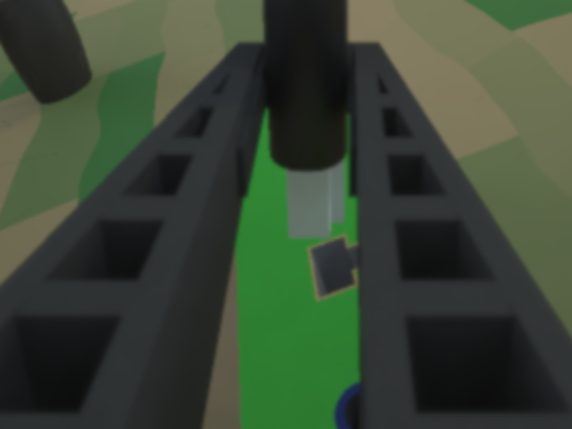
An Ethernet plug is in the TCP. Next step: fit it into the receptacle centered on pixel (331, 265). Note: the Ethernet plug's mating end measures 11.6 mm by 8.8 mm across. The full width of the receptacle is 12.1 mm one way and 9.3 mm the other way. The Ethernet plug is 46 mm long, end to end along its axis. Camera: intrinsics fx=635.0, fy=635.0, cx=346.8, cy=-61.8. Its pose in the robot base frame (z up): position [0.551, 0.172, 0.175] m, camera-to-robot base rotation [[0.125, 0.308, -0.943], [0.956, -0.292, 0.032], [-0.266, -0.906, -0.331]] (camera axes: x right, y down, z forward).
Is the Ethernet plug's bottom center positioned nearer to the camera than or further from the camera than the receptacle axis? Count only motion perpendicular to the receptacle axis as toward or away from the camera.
nearer

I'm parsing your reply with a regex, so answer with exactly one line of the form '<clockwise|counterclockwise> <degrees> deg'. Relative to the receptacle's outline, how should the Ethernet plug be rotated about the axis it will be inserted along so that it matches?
counterclockwise 11 deg

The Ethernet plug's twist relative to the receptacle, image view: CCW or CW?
CW

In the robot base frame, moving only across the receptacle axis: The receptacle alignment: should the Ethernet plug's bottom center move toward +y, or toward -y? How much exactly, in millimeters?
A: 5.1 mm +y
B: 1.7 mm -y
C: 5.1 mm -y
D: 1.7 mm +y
B

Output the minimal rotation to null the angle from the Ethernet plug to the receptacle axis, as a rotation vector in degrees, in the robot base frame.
[15, -1, 0]

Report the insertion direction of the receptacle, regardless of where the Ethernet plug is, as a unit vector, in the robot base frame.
[0.00, 0.00, -1.00]

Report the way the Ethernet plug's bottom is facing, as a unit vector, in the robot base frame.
[-0.01, -0.27, -0.96]

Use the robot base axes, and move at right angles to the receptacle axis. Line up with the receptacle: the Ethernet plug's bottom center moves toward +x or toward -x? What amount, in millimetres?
10.0 mm -x

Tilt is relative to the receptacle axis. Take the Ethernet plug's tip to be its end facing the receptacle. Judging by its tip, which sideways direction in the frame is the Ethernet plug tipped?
Left
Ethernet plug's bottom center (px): [311, 212]
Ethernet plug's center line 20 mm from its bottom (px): [309, 109]
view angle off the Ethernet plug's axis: 48°
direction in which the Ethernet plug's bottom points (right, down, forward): [0.00, 0.95, 0.32]
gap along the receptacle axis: 22.2 mm
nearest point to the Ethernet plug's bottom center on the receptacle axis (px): [298, 176]
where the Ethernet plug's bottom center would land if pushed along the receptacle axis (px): [346, 307]
